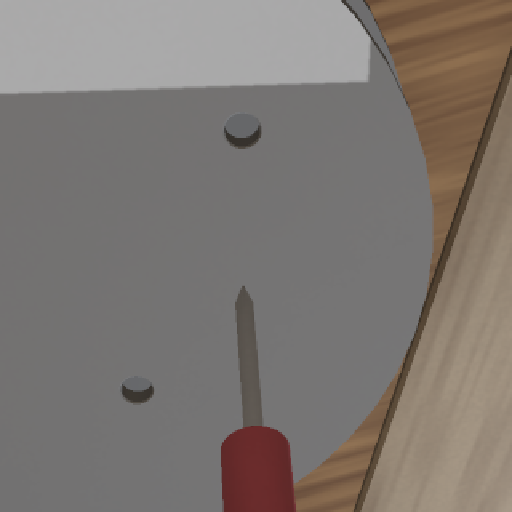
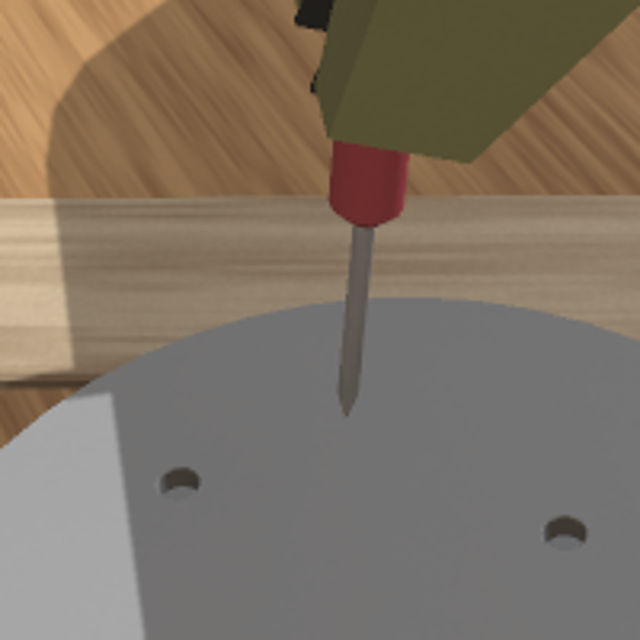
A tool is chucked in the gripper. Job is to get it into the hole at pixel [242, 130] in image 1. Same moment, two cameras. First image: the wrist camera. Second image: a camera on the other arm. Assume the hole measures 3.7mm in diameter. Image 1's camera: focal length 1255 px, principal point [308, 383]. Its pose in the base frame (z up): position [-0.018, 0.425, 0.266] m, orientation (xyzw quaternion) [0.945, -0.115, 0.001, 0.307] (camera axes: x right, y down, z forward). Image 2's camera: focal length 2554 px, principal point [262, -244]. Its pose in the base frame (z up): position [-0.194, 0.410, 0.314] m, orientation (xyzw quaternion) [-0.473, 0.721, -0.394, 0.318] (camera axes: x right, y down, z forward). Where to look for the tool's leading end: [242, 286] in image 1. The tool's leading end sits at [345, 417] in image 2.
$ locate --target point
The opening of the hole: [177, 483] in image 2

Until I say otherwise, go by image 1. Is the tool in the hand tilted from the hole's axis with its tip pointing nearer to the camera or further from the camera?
nearer

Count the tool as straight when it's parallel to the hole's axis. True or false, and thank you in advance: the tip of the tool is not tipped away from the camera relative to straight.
True

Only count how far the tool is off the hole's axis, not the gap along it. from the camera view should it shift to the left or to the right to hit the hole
to the right

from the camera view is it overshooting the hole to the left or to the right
to the left

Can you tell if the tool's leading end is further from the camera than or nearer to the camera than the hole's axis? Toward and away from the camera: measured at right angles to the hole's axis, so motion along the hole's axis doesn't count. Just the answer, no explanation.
further
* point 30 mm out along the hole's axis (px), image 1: [252, 279]
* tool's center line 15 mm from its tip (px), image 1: [250, 383]
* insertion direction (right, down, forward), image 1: [-0.07, -0.58, 0.81]
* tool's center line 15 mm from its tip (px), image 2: [358, 284]
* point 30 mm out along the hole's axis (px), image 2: [141, 225]
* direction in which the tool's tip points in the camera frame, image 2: [-0.06, 0.89, 0.46]
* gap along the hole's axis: 5.1 mm
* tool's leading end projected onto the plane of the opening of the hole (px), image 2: [349, 458]
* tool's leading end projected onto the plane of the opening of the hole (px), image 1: [241, 262]
